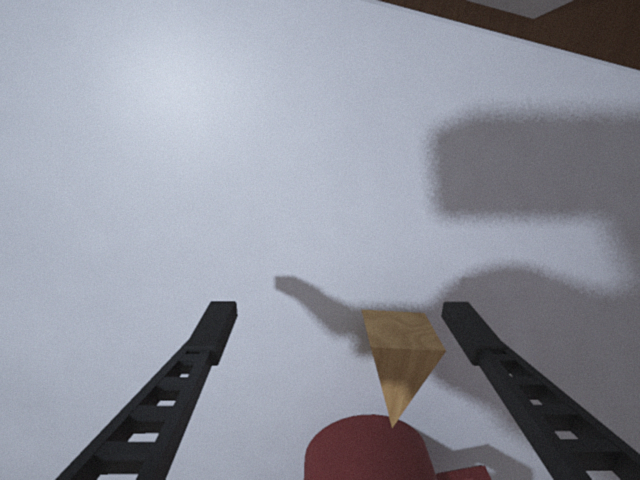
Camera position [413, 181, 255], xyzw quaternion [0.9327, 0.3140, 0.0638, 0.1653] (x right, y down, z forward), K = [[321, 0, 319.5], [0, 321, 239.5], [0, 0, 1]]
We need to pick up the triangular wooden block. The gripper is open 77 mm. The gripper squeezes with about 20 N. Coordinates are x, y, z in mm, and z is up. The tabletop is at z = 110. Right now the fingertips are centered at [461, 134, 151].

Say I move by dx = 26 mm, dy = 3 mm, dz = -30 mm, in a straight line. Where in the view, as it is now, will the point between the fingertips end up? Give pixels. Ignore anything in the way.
[381, 297]

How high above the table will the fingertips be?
10 mm

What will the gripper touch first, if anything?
Nothing

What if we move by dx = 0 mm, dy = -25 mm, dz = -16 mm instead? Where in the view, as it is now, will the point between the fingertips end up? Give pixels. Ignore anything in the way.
[302, 328]

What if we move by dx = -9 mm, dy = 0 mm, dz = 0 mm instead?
[321, 296]

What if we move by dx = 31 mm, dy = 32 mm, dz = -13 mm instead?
[446, 277]

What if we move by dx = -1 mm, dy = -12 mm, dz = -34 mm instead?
[317, 285]
